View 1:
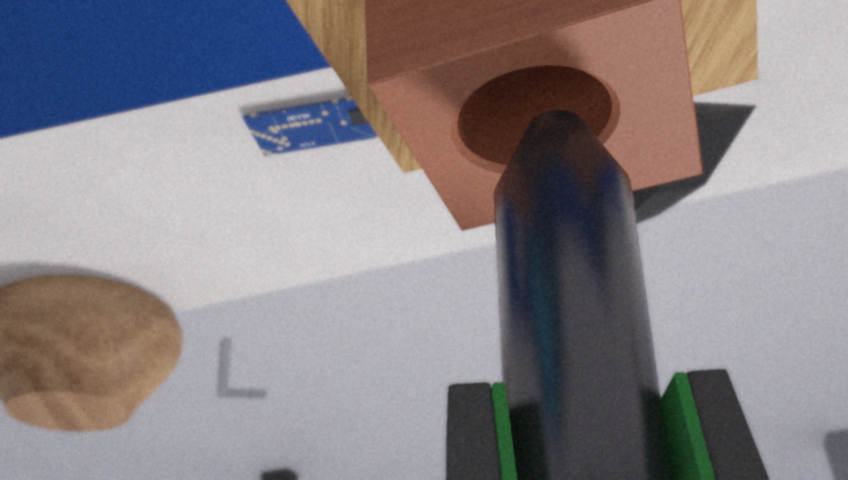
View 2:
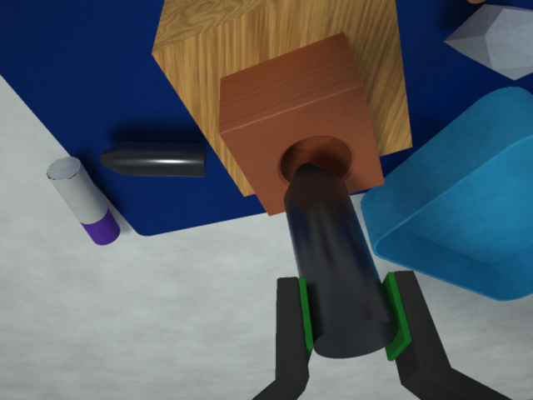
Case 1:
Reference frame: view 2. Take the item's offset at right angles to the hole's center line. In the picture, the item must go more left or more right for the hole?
More right

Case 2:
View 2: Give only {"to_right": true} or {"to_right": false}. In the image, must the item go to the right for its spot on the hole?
{"to_right": true}

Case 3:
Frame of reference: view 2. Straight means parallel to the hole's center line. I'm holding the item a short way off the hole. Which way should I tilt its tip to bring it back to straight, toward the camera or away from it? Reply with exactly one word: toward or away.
toward

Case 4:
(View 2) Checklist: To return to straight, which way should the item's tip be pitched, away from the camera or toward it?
The tip should be pitched 2° toward the camera.

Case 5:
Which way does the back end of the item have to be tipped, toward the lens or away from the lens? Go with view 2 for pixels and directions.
Away from the lens

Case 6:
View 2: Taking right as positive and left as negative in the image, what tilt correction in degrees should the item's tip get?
4°

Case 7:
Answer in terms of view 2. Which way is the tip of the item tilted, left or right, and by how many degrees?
Left, 4 degrees

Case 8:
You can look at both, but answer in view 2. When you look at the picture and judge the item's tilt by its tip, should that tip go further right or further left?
The tip should go further right.
